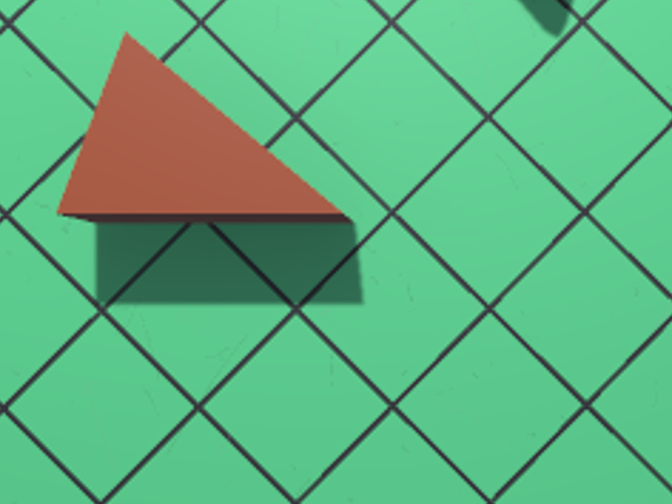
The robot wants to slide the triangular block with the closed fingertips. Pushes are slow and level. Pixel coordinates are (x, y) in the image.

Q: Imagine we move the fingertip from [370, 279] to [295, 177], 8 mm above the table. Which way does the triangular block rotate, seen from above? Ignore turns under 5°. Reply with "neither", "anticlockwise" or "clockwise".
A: anticlockwise
